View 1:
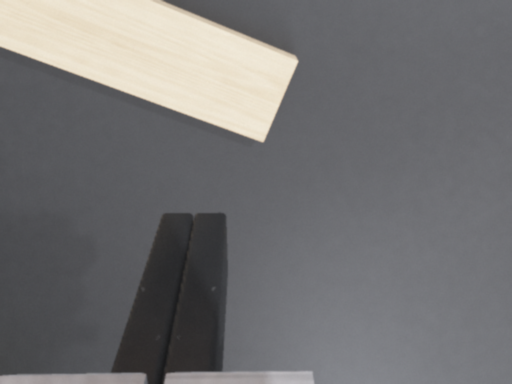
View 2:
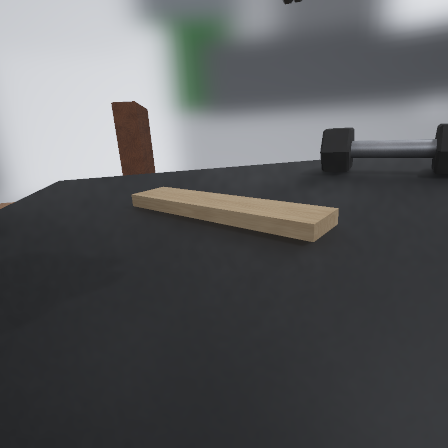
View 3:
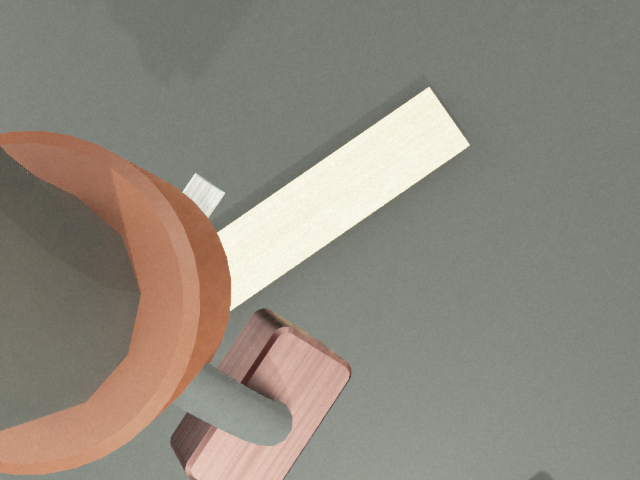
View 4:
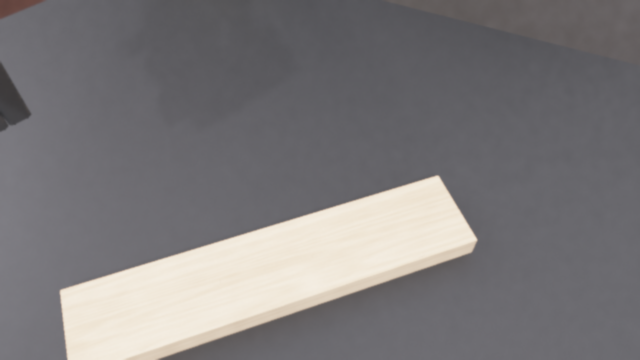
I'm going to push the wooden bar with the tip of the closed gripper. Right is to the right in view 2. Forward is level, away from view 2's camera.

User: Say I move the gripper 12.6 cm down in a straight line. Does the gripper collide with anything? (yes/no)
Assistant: no
